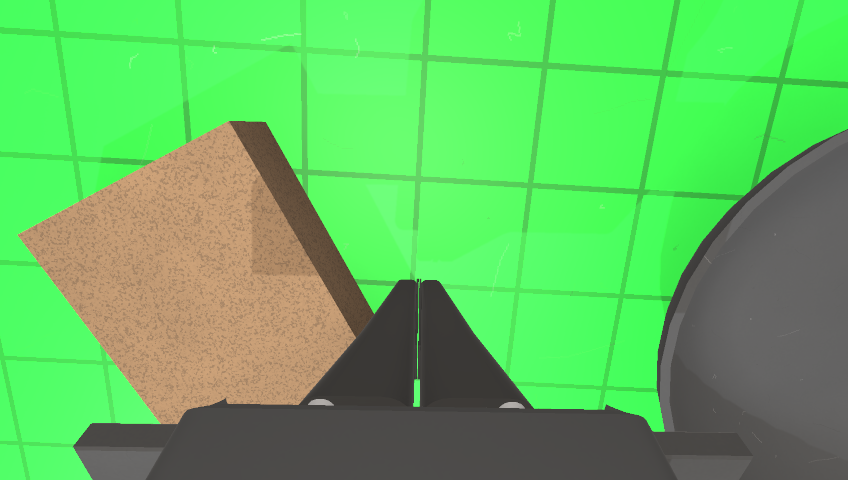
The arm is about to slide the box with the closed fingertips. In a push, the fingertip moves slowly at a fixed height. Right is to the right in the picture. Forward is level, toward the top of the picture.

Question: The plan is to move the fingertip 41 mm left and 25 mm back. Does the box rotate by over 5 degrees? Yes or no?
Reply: Yes
